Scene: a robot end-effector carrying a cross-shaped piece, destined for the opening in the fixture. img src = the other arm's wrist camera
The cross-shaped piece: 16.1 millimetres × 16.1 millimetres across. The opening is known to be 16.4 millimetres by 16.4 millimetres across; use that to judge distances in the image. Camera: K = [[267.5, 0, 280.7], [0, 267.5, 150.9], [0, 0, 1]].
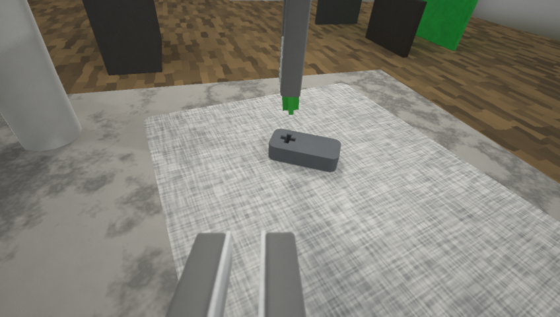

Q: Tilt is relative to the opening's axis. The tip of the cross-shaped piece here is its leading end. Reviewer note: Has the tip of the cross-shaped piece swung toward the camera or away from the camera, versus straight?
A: The tip has swung 22.5° away from the camera.
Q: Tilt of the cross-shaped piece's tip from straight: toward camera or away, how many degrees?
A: Away, 22.5°
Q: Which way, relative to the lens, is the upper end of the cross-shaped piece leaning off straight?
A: Toward the lens
